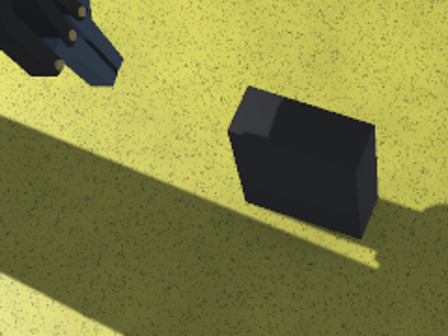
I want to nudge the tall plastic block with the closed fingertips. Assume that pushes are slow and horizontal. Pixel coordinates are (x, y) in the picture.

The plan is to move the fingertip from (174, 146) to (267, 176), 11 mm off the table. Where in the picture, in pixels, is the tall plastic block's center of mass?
(306, 165)

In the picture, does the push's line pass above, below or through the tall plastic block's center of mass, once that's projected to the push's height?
Through it

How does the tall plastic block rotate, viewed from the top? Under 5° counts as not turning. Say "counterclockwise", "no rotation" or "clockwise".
no rotation
